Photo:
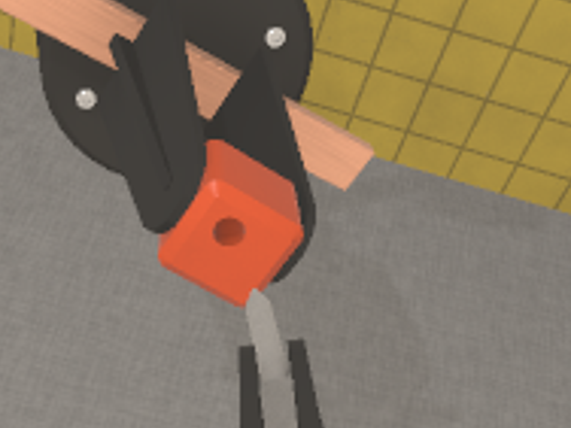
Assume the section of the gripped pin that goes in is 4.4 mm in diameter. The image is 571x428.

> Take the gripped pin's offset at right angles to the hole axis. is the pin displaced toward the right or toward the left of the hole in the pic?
toward the right
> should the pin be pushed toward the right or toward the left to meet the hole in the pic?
toward the left
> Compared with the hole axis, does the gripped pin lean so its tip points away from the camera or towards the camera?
Away
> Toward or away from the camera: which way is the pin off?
Toward the camera
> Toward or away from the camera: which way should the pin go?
Away from the camera
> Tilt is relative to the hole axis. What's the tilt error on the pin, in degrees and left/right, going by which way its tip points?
3° left
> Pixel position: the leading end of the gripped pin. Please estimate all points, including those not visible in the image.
[254, 289]
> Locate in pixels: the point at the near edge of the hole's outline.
[227, 217]
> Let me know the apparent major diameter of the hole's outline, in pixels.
32
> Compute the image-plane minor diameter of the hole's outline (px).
29
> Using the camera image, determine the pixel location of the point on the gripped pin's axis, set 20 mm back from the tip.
[267, 345]
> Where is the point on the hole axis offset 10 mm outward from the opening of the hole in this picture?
[231, 257]
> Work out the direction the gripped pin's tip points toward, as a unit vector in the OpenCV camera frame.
[-0.05, -0.51, 0.86]
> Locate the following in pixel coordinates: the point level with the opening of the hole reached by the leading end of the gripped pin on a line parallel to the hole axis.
[247, 225]
